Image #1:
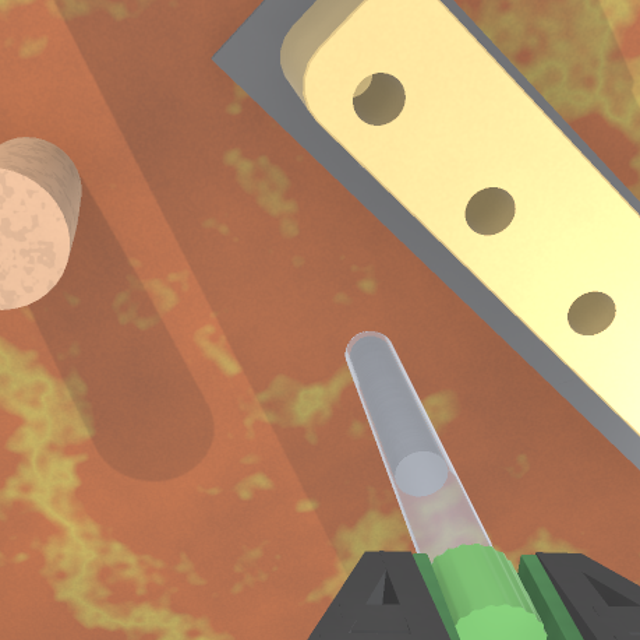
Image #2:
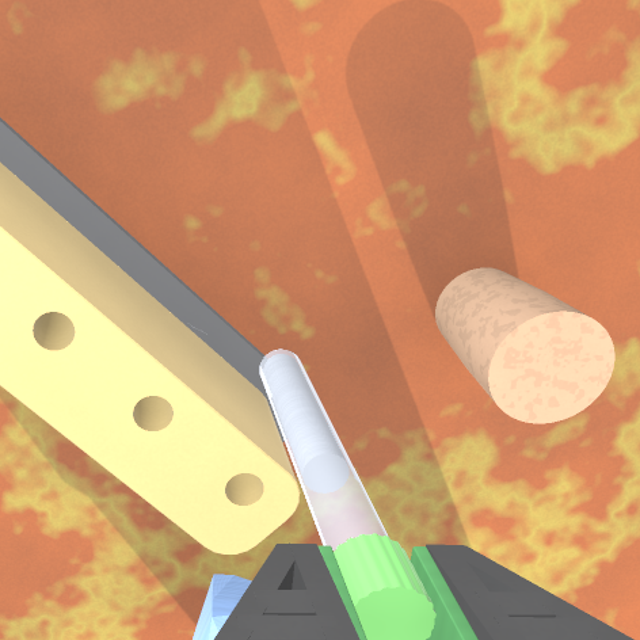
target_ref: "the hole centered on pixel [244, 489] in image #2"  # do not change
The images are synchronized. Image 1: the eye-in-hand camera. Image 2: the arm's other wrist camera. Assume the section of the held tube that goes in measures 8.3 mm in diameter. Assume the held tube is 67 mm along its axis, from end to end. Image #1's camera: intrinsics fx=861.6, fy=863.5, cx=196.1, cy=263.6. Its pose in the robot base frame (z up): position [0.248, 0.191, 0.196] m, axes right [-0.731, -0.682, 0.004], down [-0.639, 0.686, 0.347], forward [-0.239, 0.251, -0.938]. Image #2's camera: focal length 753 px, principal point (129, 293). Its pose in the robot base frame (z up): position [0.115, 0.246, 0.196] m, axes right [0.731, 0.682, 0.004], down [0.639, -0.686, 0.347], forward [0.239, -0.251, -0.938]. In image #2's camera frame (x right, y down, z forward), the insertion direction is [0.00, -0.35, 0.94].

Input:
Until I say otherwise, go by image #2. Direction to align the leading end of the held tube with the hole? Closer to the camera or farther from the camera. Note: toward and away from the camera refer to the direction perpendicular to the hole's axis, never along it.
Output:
farther
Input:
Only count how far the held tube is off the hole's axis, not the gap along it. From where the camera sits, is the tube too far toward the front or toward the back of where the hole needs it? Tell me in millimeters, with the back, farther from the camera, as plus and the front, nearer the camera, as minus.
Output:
-37.3 mm
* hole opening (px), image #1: (379, 99)
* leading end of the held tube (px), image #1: (368, 350)
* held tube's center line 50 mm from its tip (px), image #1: (449, 538)
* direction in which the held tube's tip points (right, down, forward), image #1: [0.00, -0.35, 0.94]
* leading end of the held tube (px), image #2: (279, 366)
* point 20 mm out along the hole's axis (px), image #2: (258, 545)
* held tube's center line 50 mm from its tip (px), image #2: (350, 529)
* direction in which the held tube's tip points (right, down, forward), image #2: [0.00, -0.35, 0.94]
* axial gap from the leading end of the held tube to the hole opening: 16.7 mm
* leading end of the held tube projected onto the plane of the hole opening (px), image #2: (264, 332)
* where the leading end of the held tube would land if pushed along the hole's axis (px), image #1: (351, 312)
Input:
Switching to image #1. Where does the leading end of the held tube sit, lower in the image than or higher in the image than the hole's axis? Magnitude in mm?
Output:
lower, 40.2 mm
